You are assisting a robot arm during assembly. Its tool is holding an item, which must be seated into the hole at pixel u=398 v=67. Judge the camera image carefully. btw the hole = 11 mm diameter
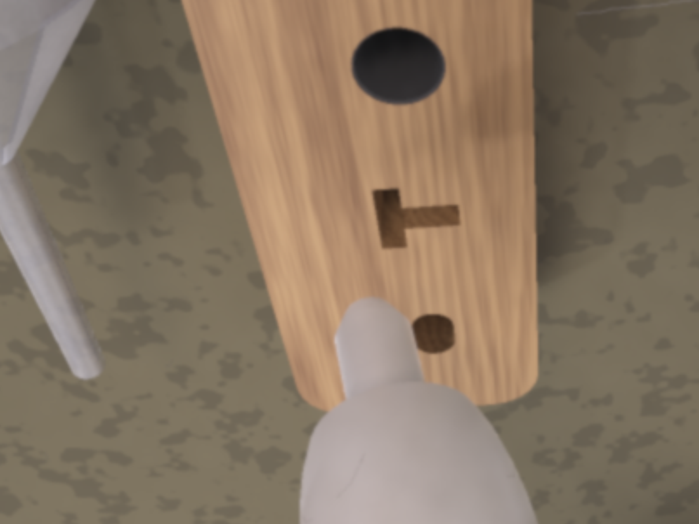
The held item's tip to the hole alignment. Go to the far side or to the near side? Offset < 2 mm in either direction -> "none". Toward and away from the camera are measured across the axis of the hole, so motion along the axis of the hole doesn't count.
near side
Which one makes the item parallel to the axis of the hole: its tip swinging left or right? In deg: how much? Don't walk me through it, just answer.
right, 10°
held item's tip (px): [368, 313]
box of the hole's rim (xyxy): [353, 29, 442, 102]
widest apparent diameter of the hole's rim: 89 px
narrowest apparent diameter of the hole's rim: 72 px
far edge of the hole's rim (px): [397, 102]
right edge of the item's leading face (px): [391, 310]
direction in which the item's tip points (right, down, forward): [-0.24, -0.78, 0.58]
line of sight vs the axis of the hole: 38°
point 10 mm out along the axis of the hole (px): [398, 120]
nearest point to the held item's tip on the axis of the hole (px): [399, 188]
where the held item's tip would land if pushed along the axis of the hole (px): [370, 194]
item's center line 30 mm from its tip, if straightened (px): [365, 515]
